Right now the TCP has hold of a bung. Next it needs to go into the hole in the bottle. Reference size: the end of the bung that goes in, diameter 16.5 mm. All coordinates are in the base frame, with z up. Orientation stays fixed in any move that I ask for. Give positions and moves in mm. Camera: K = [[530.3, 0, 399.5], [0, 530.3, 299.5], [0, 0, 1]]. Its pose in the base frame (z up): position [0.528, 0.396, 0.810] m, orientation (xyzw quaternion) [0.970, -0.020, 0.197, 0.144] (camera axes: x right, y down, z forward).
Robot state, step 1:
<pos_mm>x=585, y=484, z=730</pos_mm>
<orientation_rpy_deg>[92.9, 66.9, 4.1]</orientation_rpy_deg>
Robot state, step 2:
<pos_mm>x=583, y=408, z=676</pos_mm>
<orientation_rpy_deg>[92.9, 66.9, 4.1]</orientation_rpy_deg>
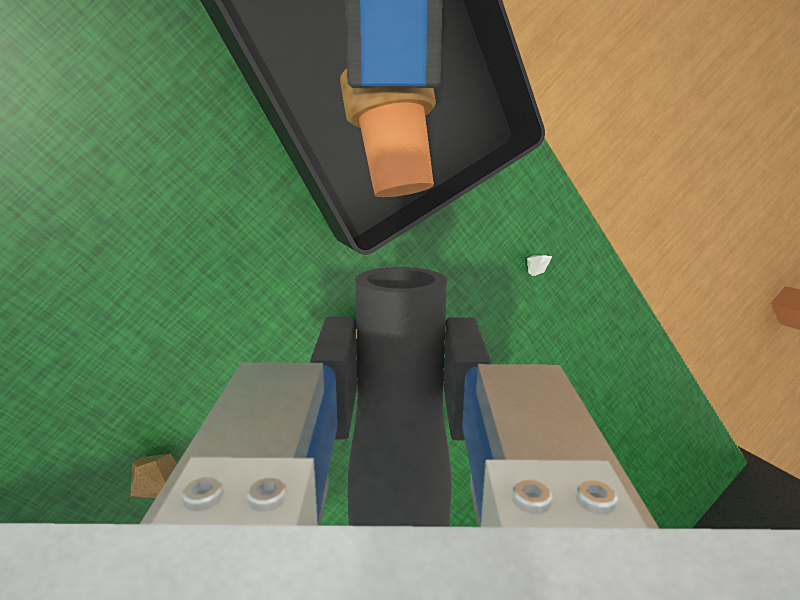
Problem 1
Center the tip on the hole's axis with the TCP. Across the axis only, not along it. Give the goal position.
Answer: x=579, y=408, z=684
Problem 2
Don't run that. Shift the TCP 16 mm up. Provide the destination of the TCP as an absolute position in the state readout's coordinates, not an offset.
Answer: x=583, y=408, z=692
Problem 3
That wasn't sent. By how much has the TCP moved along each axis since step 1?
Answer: x=-2, y=-76, z=-54
